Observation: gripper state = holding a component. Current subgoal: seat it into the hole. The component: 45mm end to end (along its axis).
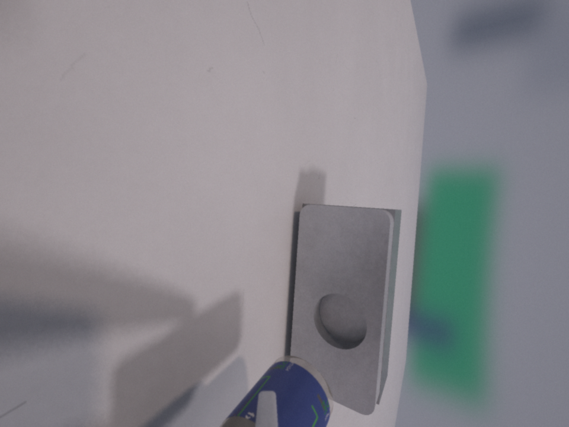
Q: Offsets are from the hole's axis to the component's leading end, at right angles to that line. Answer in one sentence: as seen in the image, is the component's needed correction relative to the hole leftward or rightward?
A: Its needed correction is leftward.
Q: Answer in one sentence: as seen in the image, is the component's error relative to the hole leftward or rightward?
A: Its error is rightward.
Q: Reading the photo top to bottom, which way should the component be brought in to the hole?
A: Toward the top
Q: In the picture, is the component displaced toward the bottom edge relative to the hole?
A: Yes
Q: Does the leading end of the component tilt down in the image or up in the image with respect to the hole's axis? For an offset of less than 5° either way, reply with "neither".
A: up
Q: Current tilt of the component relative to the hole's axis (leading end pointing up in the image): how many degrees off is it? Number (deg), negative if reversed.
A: 7
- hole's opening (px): (338, 321)
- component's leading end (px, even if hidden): (302, 385)
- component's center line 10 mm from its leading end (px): (287, 409)
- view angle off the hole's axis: 29°
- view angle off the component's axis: 48°
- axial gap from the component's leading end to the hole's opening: 41.2 mm
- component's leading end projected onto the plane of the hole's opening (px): (341, 333)
